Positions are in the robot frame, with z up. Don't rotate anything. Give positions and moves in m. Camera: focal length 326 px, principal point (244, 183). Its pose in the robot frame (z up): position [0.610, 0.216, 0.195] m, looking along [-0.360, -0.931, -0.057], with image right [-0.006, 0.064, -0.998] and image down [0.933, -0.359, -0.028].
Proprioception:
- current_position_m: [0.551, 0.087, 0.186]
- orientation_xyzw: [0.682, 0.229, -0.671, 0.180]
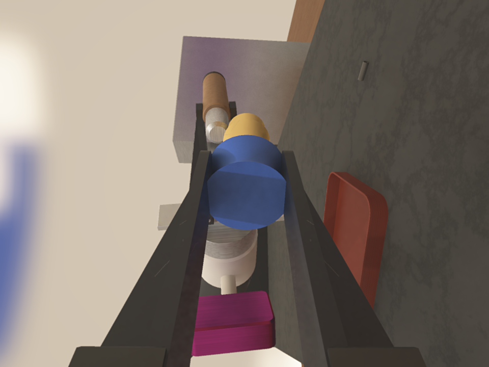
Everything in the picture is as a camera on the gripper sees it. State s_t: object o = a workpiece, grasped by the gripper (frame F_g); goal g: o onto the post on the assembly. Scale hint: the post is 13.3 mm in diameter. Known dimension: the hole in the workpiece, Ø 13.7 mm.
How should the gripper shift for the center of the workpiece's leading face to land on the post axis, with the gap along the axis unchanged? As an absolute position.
[0.554, 0.085, 0.201]

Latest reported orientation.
[0.682, 0.229, -0.671, 0.180]
